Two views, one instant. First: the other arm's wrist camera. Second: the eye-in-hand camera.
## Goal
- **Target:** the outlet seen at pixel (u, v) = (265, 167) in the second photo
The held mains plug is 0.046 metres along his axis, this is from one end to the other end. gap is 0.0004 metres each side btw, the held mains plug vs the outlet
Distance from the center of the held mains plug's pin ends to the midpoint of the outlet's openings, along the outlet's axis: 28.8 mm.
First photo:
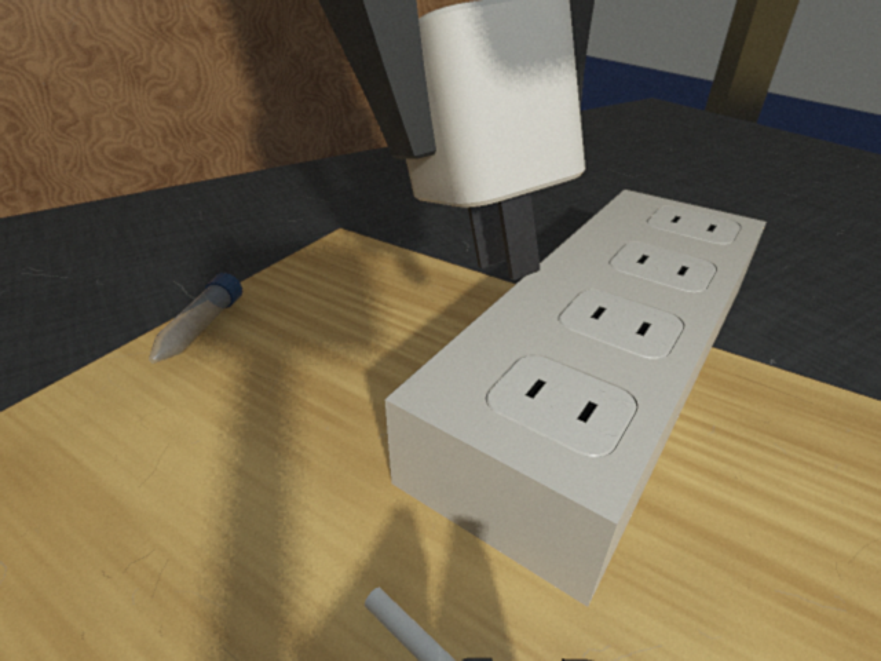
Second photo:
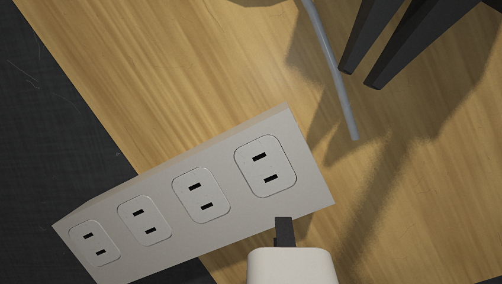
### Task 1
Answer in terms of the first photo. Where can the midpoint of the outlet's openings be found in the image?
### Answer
(561, 399)

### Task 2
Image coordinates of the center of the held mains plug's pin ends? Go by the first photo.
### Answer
(508, 269)

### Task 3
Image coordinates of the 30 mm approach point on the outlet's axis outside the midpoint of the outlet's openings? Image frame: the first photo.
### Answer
(583, 286)

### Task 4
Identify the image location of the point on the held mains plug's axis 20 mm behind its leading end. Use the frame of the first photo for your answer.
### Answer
(492, 171)

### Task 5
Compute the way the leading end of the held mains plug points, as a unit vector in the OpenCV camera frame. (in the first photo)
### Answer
[0.20, 0.90, 0.39]

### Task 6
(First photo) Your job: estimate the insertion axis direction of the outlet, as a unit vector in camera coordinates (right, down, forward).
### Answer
[0.00, 0.80, 0.60]

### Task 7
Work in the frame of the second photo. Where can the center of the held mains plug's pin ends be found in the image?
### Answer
(282, 228)

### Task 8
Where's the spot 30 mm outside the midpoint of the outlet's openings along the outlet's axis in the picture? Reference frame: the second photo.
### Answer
(261, 197)

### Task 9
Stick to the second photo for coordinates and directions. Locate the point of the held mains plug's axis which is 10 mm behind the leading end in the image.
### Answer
(284, 251)

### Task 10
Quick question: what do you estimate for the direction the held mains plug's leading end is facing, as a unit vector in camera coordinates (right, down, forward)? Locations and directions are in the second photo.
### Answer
[0.02, -0.55, 0.84]

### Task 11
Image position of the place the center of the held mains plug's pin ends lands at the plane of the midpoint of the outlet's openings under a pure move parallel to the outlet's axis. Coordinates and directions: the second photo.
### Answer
(280, 193)

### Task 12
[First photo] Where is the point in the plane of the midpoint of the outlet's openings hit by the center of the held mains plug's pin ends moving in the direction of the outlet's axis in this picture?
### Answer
(498, 375)

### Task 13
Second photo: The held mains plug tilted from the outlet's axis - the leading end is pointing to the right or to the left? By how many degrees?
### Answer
5 degrees left

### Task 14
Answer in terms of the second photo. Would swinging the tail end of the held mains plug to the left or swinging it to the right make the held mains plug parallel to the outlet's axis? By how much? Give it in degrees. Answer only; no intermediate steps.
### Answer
5 degrees left

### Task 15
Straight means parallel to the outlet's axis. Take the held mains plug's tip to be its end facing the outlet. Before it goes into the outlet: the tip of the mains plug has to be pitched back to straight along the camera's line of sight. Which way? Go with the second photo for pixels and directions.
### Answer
Away from the lens

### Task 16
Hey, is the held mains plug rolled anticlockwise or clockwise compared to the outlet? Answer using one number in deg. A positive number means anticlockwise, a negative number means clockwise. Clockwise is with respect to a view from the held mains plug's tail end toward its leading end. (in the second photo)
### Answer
-28

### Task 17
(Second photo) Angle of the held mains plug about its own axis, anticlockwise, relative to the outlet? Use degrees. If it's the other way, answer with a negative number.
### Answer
-28

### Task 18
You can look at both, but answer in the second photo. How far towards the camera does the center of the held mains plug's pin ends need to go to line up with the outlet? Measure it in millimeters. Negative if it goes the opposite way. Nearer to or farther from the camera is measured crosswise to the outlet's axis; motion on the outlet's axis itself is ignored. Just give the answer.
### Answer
13
